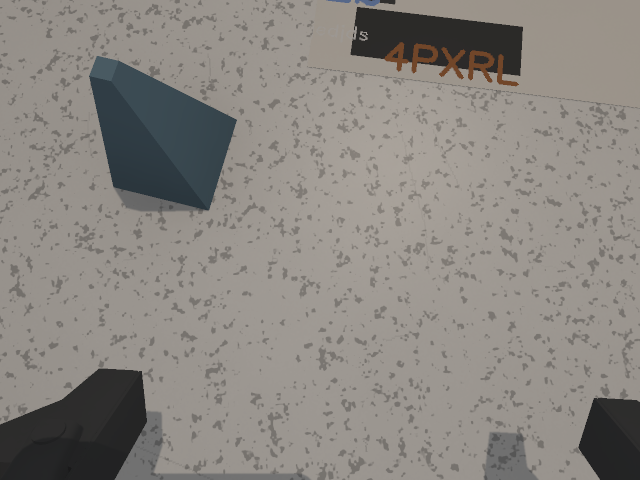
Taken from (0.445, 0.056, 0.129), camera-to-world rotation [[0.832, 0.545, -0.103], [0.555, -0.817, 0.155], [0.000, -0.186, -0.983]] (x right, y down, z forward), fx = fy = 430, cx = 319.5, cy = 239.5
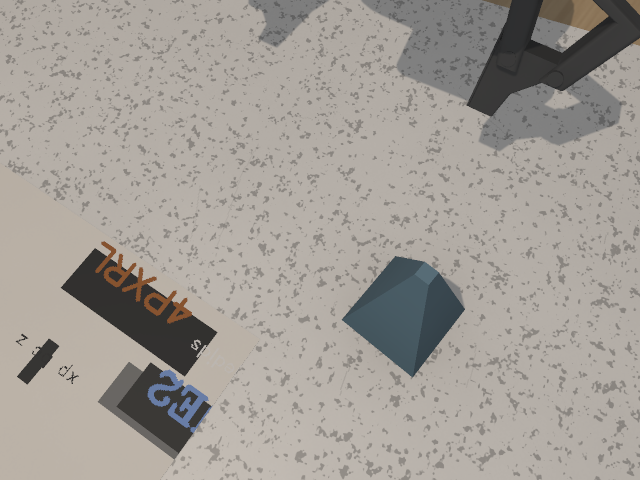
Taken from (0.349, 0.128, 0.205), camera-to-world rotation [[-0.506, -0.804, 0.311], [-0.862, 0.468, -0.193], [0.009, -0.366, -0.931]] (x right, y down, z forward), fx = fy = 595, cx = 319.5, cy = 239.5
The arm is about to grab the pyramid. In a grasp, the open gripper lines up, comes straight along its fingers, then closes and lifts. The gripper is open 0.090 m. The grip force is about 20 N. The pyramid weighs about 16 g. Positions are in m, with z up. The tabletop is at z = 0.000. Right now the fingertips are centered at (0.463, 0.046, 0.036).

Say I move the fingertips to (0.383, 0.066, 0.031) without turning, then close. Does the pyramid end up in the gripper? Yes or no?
No
